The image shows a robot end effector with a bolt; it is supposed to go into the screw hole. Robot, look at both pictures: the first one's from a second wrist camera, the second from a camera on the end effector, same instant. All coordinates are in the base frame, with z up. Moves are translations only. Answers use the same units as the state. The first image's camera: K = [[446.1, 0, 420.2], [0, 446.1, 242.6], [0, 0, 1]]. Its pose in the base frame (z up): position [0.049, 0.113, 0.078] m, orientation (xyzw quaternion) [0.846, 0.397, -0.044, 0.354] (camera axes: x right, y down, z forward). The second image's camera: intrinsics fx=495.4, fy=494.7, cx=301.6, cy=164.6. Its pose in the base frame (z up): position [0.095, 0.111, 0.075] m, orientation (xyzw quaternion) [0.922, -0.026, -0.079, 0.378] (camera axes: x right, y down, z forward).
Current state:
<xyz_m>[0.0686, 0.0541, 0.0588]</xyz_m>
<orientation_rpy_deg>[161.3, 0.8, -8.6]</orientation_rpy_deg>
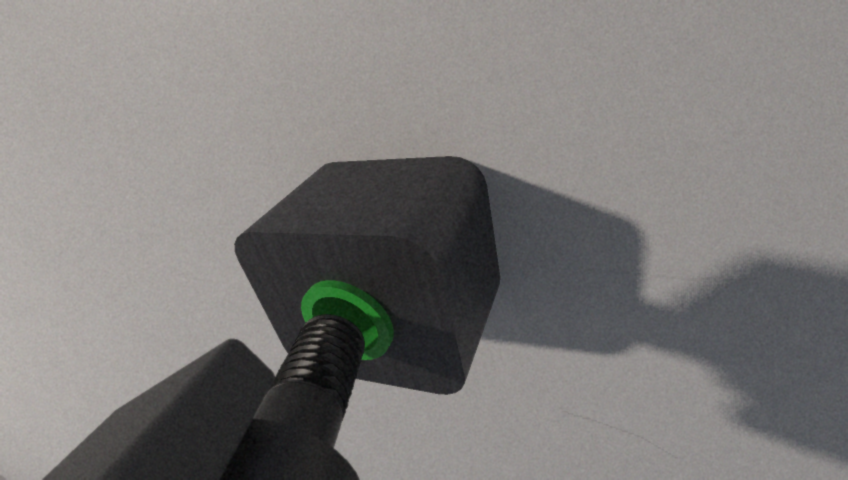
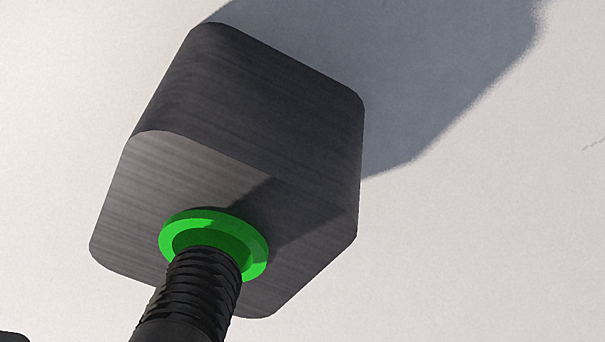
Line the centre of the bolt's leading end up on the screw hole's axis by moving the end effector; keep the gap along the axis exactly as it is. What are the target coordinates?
[0.0687, 0.0544, 0.0588]
